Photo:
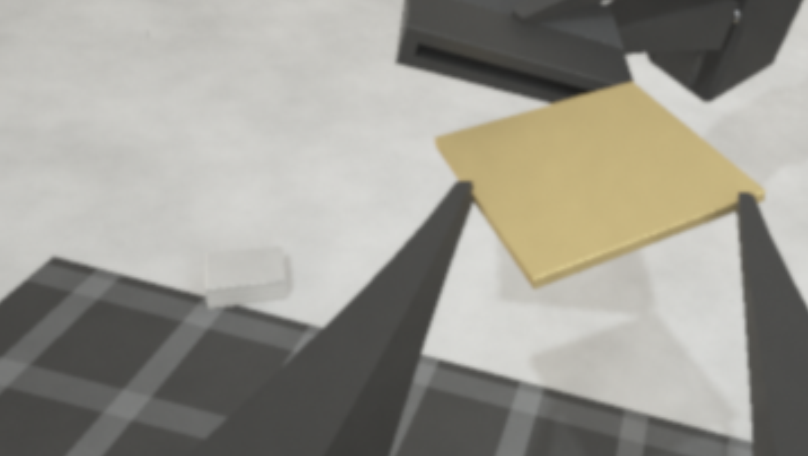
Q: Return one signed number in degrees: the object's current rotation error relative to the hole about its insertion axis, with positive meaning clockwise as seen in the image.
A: -22.0

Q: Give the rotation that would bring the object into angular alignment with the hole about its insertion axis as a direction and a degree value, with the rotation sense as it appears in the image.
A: clockwise 22.0 deg

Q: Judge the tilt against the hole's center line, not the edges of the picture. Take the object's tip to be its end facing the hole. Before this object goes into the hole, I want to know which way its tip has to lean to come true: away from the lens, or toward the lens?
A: Toward the lens

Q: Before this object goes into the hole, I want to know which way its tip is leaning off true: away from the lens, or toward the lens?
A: Away from the lens

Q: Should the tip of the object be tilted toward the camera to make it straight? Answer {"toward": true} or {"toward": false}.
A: {"toward": true}

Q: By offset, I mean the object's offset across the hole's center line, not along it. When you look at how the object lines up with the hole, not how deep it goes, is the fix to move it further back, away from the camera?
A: No

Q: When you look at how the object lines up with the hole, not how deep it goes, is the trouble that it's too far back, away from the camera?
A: Yes

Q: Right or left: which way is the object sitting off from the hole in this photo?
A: right

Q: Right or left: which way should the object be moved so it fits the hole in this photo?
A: left

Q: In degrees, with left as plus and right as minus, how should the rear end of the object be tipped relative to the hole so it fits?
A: +20.7°

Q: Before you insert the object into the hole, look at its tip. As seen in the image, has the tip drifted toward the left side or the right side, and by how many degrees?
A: The left side, 20.7 degrees
